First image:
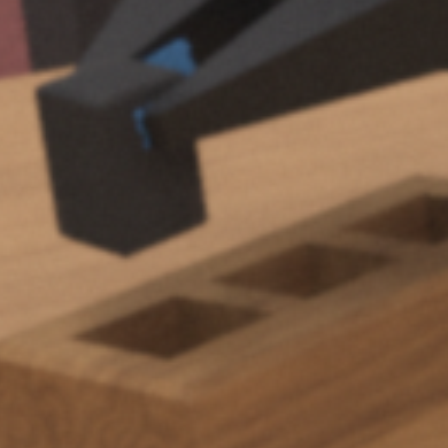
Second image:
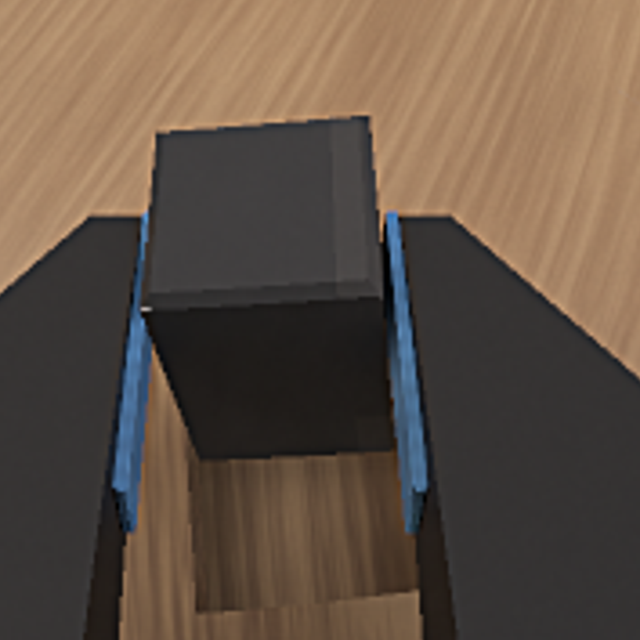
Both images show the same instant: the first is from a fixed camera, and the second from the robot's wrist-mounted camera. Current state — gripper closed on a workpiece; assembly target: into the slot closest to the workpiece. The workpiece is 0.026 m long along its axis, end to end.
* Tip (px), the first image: (134, 232)
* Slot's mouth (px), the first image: (171, 326)
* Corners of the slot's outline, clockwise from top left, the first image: (67, 338), (174, 294), (275, 313), (168, 360)
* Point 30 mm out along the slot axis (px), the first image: (147, 149)
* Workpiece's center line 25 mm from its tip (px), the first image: (110, 85)
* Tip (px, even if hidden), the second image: (297, 377)
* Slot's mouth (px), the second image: (306, 492)
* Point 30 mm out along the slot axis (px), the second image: (294, 364)
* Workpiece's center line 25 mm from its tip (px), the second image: (261, 212)
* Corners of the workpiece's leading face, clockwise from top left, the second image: (217, 313), (377, 302), (385, 446), (211, 456)
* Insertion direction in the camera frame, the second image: [0.06, 0.68, 0.73]
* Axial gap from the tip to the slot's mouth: 17.5 mm
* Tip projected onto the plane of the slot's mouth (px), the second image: (303, 450)
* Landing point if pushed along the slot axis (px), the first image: (148, 335)

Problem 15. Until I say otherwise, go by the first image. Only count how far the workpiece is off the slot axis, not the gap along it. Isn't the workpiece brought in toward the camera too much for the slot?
Yes

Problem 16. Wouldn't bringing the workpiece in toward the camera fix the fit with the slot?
No

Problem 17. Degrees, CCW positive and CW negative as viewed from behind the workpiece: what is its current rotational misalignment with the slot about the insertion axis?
-5.0°

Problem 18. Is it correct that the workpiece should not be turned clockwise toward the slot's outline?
Yes

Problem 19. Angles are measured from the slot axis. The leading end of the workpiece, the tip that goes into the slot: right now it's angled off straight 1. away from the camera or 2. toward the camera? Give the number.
1

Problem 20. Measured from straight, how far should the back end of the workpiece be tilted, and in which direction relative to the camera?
5.4°, away from the camera

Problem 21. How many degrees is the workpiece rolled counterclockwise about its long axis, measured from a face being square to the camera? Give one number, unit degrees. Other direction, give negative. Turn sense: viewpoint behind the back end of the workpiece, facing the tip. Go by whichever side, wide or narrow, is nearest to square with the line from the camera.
34.9
